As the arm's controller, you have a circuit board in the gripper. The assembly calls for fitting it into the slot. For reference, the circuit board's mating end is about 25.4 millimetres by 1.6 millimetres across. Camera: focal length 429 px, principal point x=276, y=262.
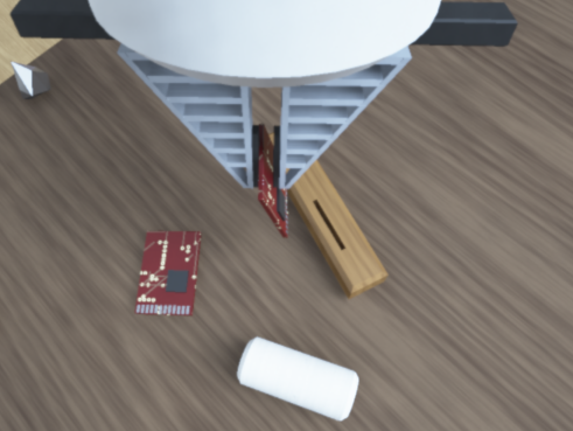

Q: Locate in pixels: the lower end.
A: x=285, y=207
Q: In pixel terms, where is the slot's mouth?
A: x=328, y=224
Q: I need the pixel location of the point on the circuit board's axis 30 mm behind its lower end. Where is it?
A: x=267, y=173
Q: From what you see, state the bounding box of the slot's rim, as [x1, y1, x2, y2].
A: [312, 199, 345, 250]
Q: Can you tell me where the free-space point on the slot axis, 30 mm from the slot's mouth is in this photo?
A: x=332, y=190
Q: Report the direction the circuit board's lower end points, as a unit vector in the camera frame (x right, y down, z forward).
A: [0.21, 0.24, 0.95]
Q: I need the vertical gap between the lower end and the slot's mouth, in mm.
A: 18.9 mm
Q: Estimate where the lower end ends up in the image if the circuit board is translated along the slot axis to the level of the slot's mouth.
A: x=287, y=226
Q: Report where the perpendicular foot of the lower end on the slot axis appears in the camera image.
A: x=331, y=204
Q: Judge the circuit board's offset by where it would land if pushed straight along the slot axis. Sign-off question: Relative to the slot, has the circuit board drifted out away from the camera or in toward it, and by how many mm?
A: In toward the camera, 1.3 mm
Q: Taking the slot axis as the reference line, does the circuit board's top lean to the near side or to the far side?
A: near side
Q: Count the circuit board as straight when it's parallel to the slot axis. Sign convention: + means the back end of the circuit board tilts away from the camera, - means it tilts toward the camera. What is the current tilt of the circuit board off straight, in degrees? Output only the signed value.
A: -4.8
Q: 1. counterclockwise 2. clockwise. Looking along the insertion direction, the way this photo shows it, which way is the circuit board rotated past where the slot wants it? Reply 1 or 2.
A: 2
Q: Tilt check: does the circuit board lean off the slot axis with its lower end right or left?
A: right
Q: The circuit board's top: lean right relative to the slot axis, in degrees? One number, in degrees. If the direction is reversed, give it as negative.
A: -8.2
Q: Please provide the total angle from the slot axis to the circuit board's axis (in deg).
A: 9.5°
